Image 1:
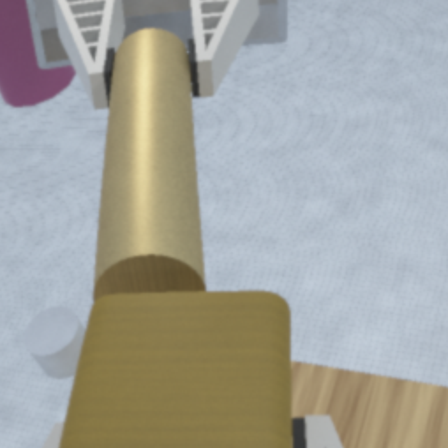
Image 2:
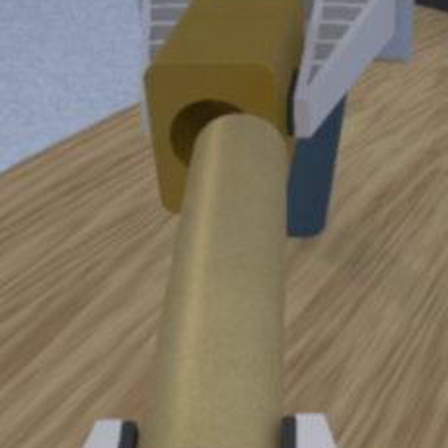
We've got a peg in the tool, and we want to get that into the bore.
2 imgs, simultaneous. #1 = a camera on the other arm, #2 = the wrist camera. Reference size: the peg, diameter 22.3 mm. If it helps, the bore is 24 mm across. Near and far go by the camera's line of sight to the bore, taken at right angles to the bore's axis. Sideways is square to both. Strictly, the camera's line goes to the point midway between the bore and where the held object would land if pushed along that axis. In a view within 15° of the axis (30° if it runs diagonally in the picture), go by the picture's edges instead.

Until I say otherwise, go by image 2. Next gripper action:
Swing the peg's back end 5.7° left and 4.8° farther from the camera, pivoting on its leading end. Move the peg 7 mm left and 9 mm farther from the camera. Then push it straight in.
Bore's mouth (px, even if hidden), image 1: [198, 382]
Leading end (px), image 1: [149, 297]
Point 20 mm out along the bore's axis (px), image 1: [205, 308]
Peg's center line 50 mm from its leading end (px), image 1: [149, 156]
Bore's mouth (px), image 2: [214, 139]
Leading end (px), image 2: [240, 155]
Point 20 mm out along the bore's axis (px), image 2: [197, 180]
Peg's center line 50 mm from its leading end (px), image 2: [226, 279]
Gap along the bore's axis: 17 mm
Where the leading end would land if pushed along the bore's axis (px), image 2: [252, 121]
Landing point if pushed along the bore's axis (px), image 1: [138, 362]

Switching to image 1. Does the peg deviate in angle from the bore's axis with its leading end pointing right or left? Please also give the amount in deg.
Right, 7.4°

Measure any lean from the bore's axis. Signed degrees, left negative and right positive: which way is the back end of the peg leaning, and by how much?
-7.4°
